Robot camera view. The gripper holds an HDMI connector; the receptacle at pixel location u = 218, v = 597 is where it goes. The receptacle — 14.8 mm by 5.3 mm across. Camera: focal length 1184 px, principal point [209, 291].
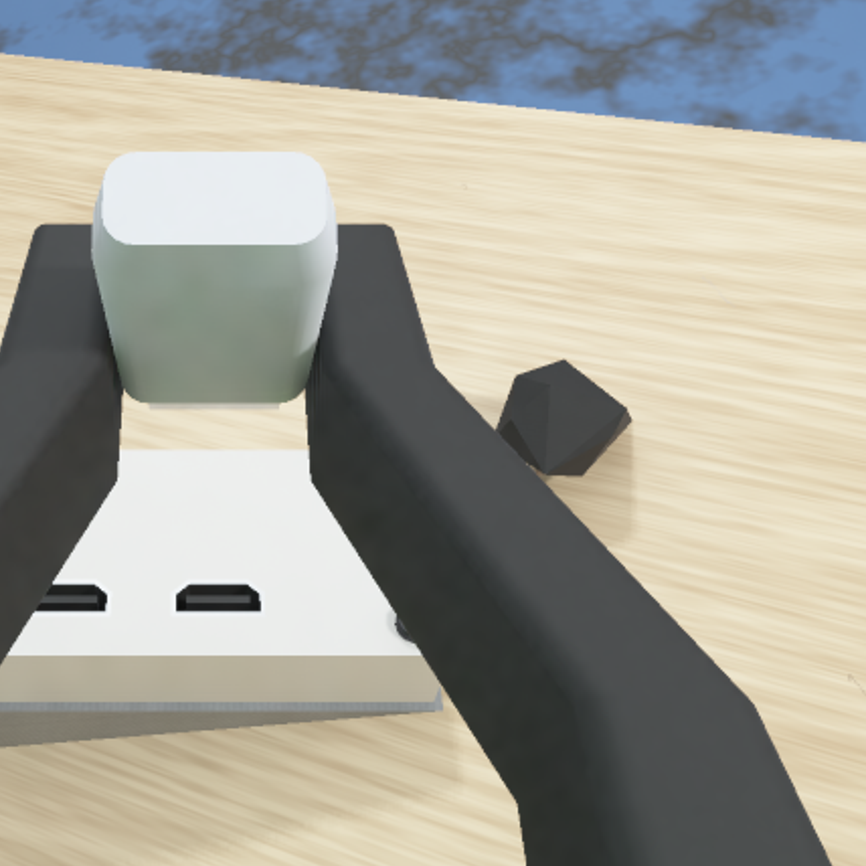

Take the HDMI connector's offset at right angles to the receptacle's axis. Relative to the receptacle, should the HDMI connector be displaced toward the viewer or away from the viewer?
Away from the viewer
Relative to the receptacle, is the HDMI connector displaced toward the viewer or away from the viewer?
Toward the viewer
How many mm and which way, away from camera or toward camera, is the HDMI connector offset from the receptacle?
18.3 mm toward the camera.
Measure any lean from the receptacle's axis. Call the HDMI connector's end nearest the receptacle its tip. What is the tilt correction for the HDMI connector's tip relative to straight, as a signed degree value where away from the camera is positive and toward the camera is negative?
-18°
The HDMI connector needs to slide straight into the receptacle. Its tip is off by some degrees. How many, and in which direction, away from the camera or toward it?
18 degrees, away from the camera.
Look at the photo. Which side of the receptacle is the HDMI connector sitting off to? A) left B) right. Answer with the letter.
A
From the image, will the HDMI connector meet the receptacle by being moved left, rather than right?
No
